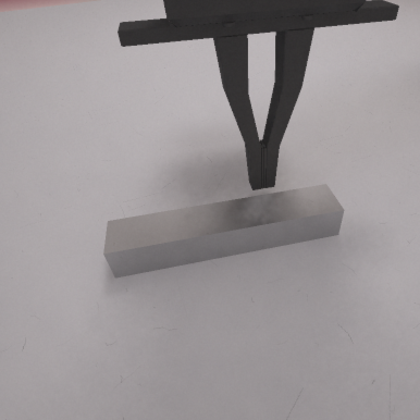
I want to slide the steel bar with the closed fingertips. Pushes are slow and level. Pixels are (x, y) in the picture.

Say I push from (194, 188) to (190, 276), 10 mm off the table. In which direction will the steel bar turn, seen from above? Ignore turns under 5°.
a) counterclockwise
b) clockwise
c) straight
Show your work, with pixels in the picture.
In the picture, it goes mostly down.
The center of mass is at (227, 228).
The push's line passes left of the center of mass.
Pushing down, left of the center of mass, turns it counterclockwise.
Answer: a
